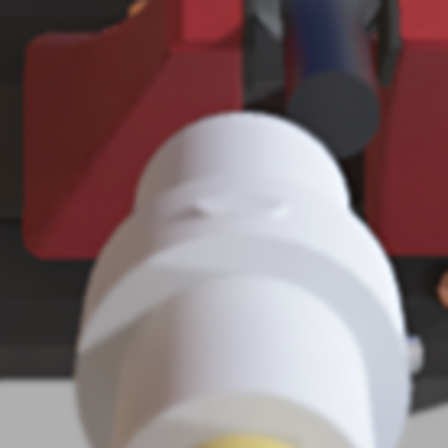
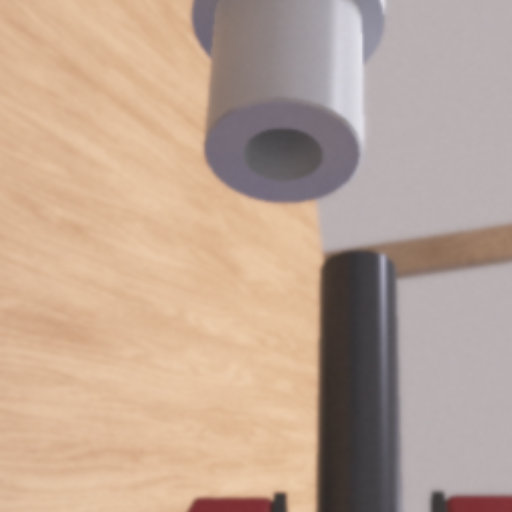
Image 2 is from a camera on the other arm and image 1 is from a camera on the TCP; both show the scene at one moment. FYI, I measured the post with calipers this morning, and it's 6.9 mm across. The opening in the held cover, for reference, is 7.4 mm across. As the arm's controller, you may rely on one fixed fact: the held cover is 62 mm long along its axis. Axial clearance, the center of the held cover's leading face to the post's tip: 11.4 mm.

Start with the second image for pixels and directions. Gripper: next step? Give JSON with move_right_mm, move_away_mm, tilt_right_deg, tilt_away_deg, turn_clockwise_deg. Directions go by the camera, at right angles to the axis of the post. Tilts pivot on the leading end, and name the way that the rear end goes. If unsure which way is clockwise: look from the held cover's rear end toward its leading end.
{"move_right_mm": 7.0, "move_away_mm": 2.8, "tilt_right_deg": 0, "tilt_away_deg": -1, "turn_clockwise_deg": 0}
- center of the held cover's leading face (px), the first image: (241, 212)
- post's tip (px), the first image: (333, 114)
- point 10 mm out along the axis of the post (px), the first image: (339, 164)
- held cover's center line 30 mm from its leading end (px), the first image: (242, 408)
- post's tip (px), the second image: (358, 272)
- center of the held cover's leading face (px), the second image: (283, 155)
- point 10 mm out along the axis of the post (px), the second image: (357, 186)
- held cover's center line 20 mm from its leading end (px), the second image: (288, 8)
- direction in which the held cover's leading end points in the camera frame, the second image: [0.01, 0.77, -0.64]
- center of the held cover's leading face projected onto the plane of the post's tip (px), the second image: (279, 253)
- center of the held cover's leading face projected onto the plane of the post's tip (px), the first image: (240, 153)

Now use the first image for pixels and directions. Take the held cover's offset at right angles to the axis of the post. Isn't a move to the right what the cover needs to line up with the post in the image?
Yes

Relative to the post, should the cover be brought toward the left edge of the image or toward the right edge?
It should be brought toward the right edge.
